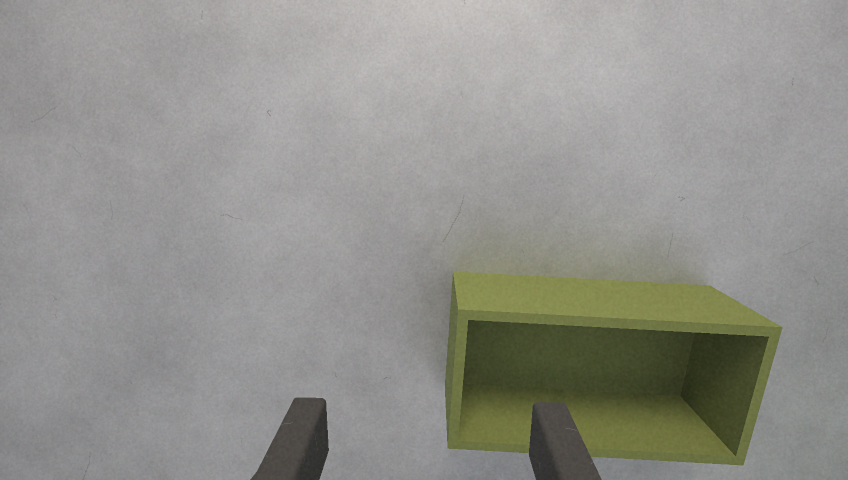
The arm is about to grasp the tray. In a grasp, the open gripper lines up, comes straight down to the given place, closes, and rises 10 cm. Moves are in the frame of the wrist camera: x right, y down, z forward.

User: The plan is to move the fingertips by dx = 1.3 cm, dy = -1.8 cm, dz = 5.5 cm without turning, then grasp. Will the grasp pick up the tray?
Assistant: Yes

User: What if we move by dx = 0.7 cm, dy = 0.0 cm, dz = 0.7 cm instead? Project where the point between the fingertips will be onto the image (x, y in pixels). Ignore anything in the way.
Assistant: [447, 419]

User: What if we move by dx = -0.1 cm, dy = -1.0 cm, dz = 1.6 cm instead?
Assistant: [424, 381]

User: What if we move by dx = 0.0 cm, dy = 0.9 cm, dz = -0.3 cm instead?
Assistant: [428, 460]

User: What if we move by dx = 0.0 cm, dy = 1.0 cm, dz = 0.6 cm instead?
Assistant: [428, 447]
